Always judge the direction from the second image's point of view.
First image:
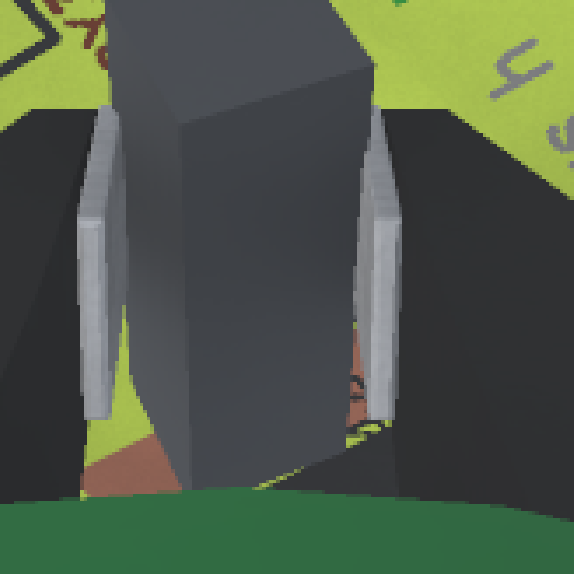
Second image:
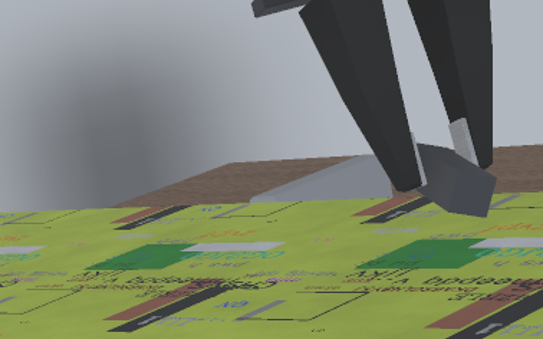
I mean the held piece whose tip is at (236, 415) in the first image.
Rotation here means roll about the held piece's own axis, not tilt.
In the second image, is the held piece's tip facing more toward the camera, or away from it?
toward

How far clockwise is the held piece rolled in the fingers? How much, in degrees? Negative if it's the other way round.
24

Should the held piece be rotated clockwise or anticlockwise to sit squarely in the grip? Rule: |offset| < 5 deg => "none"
anticlockwise

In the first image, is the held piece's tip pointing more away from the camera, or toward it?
away
